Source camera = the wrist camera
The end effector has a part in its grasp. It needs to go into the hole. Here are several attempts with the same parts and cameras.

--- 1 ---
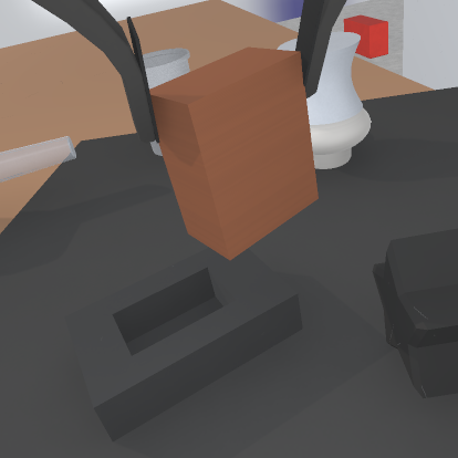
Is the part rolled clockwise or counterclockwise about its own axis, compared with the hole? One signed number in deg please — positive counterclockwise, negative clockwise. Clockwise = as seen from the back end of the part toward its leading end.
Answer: 10

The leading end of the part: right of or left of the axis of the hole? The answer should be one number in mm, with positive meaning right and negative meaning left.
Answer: 24.8

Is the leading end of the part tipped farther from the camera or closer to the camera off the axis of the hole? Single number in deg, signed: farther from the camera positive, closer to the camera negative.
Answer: 1

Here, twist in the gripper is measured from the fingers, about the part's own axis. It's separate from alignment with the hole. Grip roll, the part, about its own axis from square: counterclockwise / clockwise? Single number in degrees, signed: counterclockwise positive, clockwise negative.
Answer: 21

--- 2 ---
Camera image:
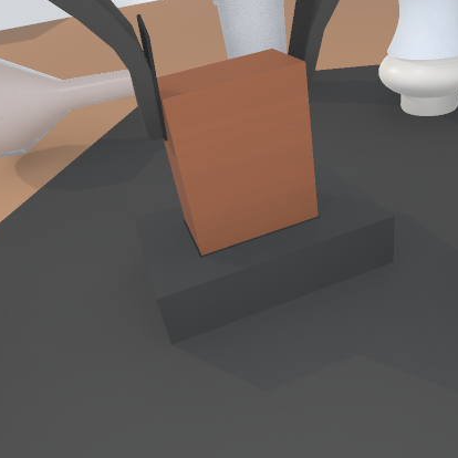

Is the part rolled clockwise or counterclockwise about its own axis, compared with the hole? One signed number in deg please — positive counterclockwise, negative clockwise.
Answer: 0

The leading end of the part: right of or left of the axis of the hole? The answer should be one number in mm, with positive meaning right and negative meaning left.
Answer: 0.0

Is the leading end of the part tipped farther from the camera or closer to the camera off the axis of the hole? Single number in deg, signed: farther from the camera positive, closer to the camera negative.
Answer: 0

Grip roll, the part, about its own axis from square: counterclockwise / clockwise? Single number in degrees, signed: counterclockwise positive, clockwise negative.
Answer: 0

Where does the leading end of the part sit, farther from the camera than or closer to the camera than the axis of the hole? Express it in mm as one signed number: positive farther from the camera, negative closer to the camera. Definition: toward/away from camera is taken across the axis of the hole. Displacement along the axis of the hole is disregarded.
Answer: 0.0

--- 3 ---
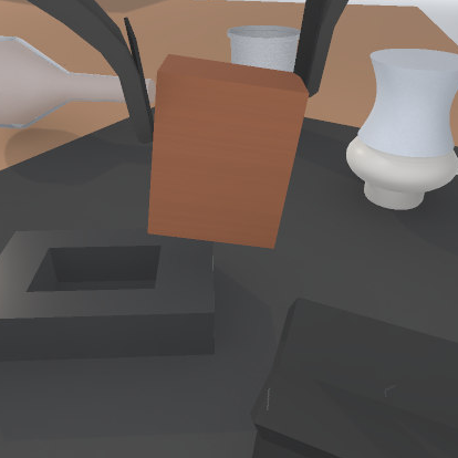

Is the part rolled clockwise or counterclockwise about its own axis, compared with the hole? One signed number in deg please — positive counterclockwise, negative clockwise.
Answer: -3

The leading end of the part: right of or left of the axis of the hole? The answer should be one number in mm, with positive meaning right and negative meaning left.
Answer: 27.5

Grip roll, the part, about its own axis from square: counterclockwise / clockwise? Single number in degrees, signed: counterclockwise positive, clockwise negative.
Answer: -19

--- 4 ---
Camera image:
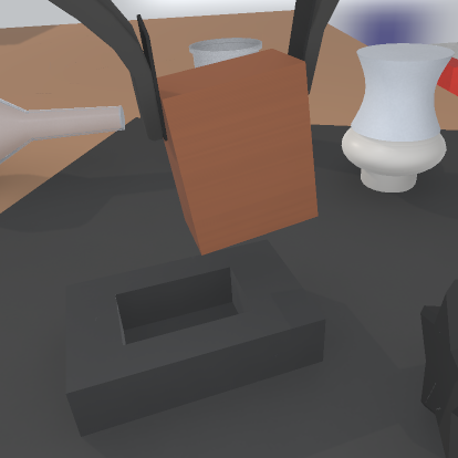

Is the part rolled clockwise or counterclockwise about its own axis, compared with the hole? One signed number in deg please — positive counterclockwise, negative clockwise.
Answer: 0

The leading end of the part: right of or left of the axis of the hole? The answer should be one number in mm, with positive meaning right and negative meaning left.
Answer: 17.1

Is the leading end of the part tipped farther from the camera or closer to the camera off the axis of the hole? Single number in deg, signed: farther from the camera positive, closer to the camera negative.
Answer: 2

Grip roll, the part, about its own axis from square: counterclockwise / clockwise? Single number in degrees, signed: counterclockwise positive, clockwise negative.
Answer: 0

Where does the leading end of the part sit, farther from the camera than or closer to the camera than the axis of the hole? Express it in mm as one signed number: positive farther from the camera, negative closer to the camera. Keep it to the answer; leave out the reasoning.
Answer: 10.4

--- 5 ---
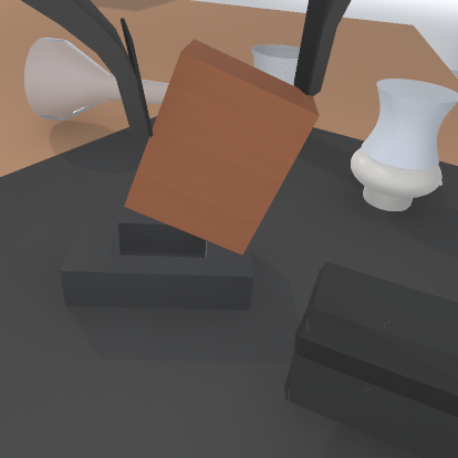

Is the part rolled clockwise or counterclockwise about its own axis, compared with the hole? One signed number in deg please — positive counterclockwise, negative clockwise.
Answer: -7

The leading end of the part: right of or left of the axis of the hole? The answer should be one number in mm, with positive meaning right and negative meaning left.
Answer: 7.7

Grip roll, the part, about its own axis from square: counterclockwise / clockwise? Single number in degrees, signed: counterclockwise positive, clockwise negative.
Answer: -26

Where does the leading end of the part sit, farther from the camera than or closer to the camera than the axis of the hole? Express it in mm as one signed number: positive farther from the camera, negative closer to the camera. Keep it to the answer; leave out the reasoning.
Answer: -26.3
